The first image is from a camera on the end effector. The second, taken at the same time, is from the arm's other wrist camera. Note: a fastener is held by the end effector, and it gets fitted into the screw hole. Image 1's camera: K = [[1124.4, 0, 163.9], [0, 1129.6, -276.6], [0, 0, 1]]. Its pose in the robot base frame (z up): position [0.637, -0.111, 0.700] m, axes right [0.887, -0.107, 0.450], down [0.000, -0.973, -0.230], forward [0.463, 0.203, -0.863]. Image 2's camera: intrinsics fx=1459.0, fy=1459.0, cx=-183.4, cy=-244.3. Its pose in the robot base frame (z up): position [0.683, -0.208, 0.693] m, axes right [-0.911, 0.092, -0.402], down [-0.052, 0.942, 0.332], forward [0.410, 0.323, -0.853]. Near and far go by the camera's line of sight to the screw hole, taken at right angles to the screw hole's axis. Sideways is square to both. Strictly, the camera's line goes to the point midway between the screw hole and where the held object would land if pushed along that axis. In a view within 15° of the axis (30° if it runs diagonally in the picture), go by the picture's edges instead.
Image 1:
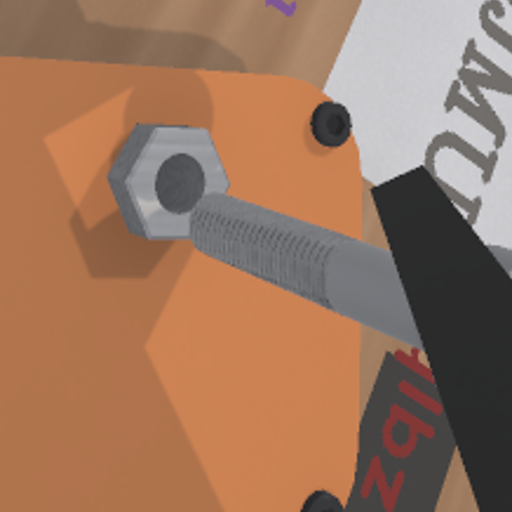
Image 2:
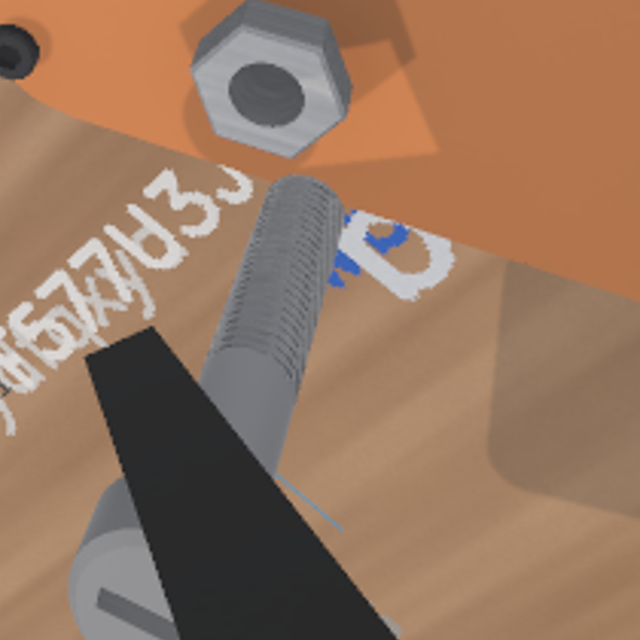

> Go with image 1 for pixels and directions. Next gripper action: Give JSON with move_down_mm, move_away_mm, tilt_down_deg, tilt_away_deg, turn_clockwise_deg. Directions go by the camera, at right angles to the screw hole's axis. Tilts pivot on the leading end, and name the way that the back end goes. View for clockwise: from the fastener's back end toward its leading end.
{"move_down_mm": -2.8, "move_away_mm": 4.3, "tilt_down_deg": -2, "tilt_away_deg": -4, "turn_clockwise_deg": 0}

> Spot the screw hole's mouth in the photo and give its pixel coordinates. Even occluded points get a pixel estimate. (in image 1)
(180, 183)

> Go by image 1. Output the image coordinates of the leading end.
(212, 222)

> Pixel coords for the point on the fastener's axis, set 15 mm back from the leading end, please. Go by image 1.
(304, 258)

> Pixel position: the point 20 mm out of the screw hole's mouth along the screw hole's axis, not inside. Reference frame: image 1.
(274, 208)

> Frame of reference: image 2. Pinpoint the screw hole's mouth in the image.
(266, 95)

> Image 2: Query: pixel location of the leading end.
(305, 207)

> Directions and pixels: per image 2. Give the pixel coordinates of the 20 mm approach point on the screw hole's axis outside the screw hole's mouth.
(229, 235)

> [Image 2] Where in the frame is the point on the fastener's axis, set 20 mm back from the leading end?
(253, 371)

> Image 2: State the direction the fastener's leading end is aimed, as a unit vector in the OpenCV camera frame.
[0.45, -0.27, 0.85]

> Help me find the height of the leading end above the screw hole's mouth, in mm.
16.2

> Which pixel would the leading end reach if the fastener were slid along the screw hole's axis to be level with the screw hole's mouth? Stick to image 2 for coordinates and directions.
(327, 94)

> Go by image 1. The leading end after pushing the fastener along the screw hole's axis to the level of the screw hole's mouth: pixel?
(141, 200)

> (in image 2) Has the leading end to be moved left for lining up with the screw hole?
yes

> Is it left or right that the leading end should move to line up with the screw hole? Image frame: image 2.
left

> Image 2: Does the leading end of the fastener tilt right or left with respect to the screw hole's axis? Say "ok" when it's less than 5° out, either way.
ok

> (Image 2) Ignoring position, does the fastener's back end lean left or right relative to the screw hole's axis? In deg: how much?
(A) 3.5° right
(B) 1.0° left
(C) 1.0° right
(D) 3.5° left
D
